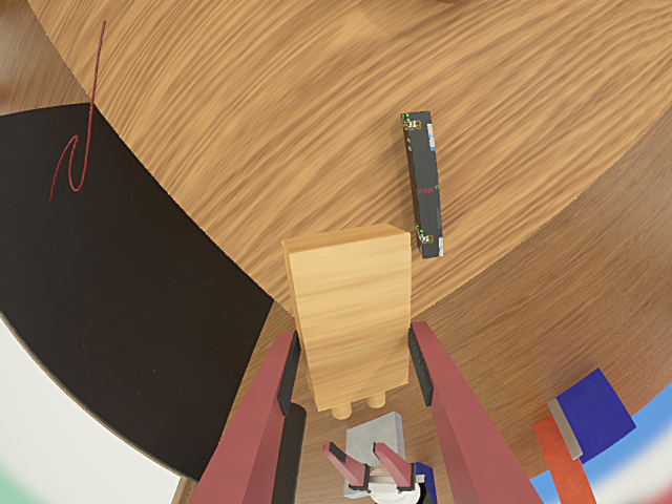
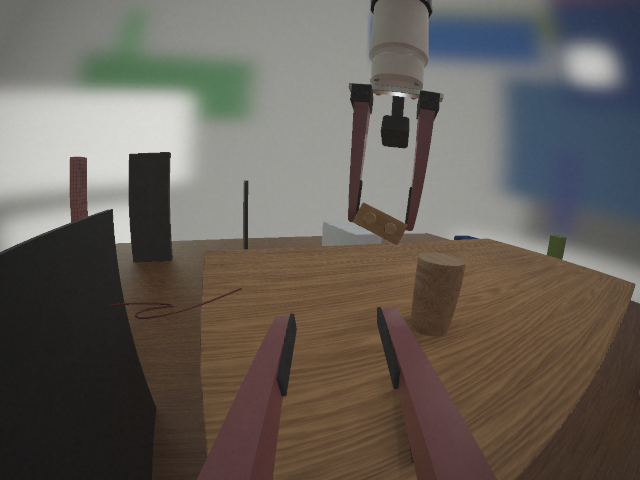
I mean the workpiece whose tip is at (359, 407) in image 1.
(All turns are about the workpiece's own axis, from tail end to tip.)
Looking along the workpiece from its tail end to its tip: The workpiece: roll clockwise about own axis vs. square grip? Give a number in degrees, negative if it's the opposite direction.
-19
